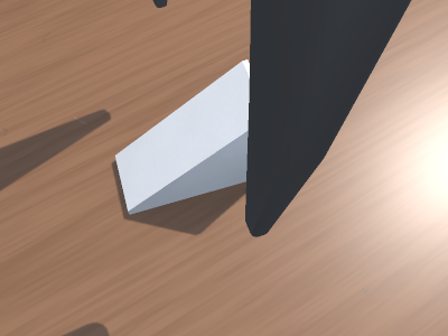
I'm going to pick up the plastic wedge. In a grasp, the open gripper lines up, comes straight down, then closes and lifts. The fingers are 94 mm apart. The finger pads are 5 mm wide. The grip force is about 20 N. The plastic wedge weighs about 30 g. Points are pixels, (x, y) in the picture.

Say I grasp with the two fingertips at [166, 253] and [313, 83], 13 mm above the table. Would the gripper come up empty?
Yes
